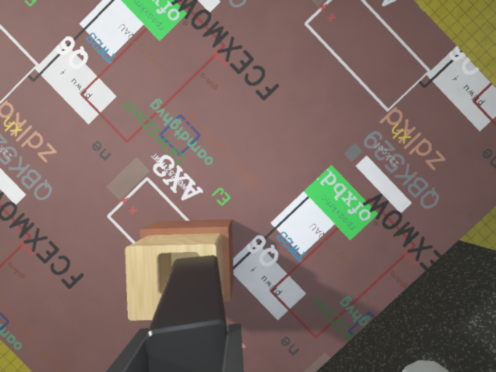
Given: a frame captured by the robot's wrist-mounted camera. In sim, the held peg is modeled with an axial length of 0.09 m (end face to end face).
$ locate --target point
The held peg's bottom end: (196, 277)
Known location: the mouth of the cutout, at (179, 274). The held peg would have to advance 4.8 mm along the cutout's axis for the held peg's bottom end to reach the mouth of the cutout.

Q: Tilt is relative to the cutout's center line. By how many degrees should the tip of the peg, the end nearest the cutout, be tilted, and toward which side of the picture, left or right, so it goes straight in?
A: 11° to the right

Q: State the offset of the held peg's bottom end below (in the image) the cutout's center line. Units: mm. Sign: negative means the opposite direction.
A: +0.5

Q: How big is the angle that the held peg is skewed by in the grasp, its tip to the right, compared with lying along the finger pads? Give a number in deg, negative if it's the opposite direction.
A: -10
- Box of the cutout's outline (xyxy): [157, 252, 200, 295]
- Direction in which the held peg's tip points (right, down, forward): [-0.18, -0.04, 0.98]
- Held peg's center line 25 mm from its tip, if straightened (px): (188, 291)
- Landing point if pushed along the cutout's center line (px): (198, 274)
